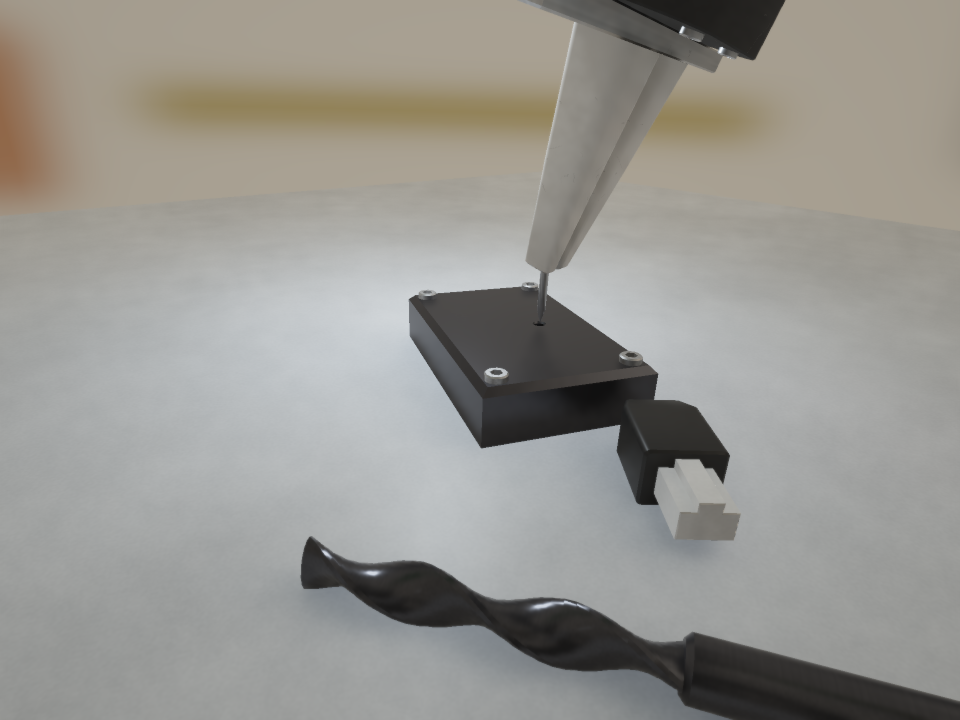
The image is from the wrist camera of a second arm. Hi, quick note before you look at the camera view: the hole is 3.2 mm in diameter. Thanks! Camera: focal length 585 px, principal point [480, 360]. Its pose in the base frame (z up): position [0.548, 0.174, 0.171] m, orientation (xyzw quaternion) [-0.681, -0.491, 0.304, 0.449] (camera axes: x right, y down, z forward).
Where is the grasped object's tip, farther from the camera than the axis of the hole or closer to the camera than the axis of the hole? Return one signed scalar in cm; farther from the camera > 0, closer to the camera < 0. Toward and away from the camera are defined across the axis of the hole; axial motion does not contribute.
-0.11

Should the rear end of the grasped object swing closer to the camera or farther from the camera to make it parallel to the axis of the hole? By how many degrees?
1.9 deg closer

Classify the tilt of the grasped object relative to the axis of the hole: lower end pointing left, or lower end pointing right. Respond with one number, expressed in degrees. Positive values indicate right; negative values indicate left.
-1.2

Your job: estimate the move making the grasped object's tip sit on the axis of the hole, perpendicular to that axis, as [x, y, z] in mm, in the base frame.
[-1.0, 0.4, 0.0]

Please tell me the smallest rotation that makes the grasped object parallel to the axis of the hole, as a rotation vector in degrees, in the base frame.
[2, 1, 0]

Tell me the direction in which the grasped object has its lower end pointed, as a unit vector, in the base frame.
[0.02, -0.03, -1.00]

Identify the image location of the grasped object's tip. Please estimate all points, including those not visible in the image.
[539, 321]

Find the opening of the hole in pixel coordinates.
[539, 323]

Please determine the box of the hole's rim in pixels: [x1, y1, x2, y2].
[534, 321, 544, 325]

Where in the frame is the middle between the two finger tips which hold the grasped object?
[545, 265]

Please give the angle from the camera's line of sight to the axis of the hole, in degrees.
69.6

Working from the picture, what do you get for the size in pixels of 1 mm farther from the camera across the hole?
1.1

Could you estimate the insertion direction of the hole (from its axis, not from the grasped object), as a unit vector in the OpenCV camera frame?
[-0.03, 0.91, 0.41]

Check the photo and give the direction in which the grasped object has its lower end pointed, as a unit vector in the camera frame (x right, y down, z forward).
[-0.05, 0.92, 0.38]

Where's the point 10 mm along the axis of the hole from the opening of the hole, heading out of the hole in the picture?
[541, 293]

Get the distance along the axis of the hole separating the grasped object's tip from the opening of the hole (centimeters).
0.12

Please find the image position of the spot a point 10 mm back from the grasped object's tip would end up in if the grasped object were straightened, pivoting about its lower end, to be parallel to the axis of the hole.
[542, 290]

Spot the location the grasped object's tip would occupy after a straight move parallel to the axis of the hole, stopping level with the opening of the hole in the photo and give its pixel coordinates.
[539, 324]
